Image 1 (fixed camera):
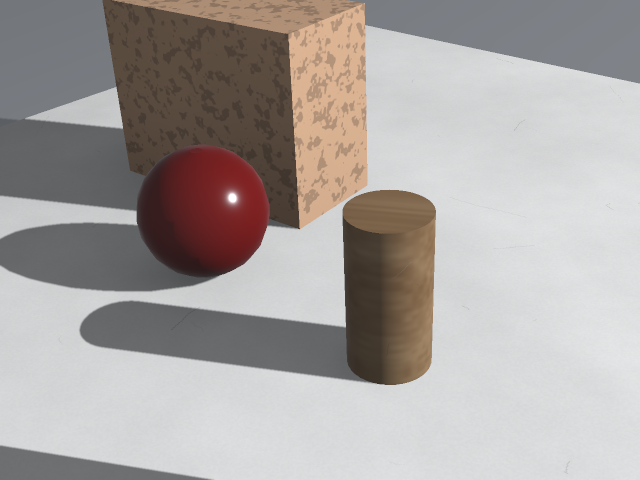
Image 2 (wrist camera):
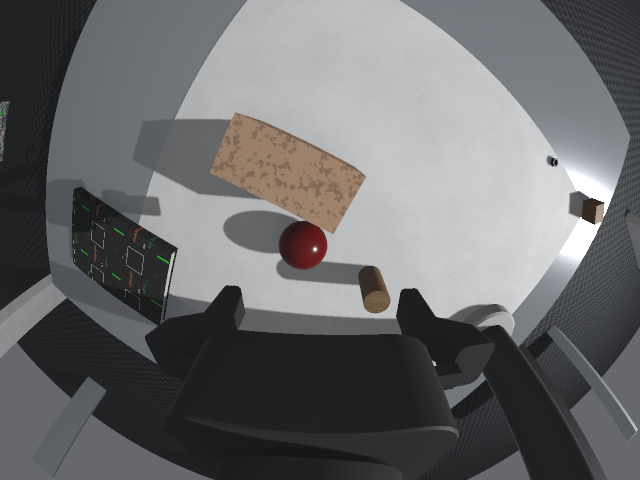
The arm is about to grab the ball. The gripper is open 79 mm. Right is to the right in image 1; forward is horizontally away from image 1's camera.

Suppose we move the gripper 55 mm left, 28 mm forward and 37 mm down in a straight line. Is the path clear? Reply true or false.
true
